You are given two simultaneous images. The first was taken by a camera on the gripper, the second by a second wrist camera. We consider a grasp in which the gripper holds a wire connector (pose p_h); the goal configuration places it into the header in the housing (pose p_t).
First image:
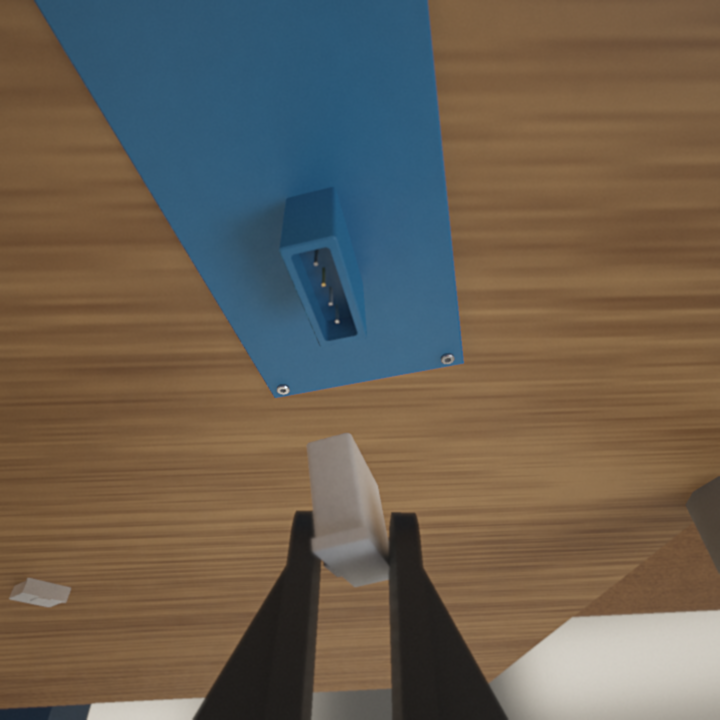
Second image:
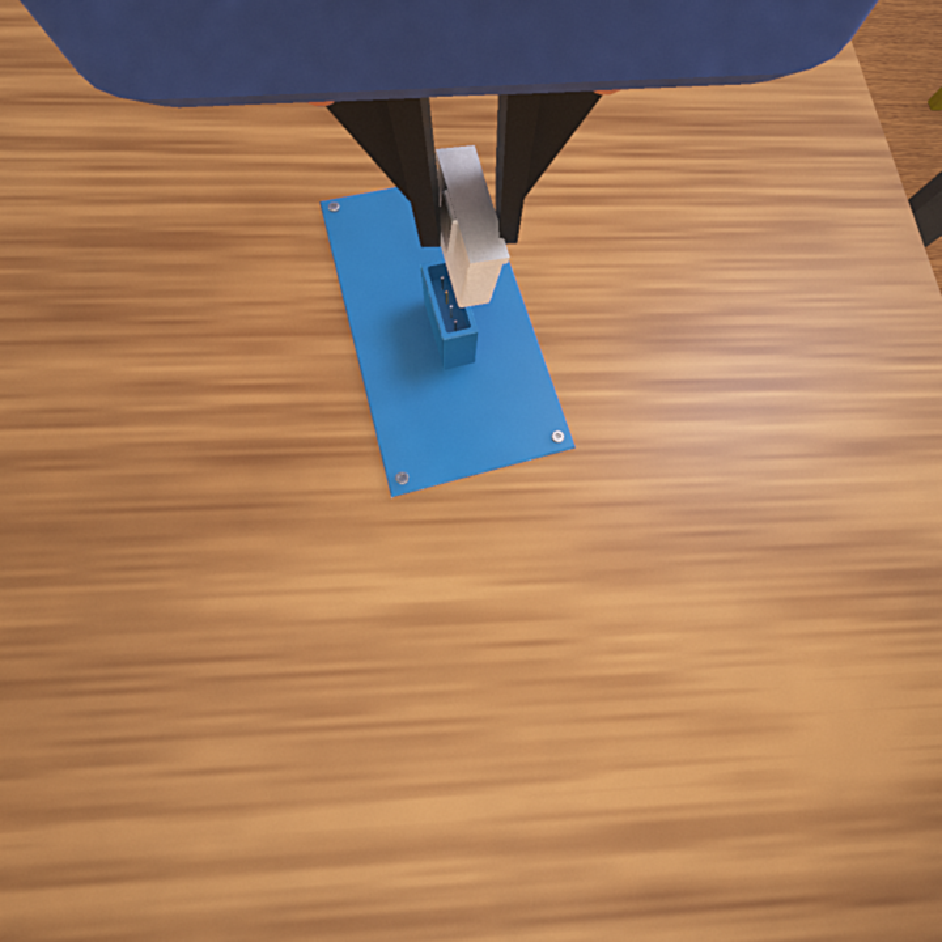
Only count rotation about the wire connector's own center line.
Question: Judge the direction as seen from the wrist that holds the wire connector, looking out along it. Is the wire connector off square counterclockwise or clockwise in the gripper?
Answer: counterclockwise
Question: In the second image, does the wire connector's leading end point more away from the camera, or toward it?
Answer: away
